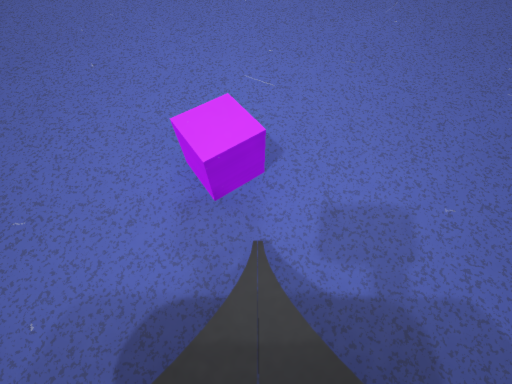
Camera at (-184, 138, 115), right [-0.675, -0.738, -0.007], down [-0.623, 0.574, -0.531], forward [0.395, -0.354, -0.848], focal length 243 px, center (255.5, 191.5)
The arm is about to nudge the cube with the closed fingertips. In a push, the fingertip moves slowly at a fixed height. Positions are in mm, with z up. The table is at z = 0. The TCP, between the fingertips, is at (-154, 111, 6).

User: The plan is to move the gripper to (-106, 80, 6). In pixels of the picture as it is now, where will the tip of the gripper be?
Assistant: (240, 151)

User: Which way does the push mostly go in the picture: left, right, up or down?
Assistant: up

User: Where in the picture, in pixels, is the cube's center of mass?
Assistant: (221, 147)

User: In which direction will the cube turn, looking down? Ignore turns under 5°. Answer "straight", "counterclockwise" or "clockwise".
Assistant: counterclockwise

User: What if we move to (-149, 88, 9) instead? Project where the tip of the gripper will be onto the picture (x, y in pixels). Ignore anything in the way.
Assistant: (284, 202)

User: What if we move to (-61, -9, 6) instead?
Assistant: (289, 62)

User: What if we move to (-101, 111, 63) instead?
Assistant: (155, 79)
